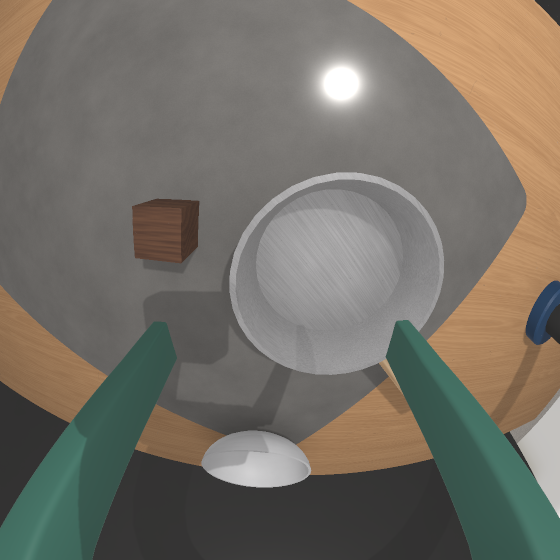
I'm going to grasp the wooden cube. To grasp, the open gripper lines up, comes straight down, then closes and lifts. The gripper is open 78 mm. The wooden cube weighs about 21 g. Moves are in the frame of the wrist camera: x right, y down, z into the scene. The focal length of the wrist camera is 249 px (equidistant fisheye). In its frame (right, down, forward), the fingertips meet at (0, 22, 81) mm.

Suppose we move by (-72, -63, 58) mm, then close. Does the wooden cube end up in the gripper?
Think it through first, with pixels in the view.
Open fingertips: (116, 219) and (224, 209)
Their height above the table: 19 mm
Way in: clear.
The fingers overlap it by 14 mm from their tips.
Width at the pads: 34 mm
Once gripped, the pads press on it head-on.
Weight: about 21 g
Center of mass: (167, 227), 11 mm horizontally from the middle of where it's gripped
The pads can hold that.
Answer: Yes
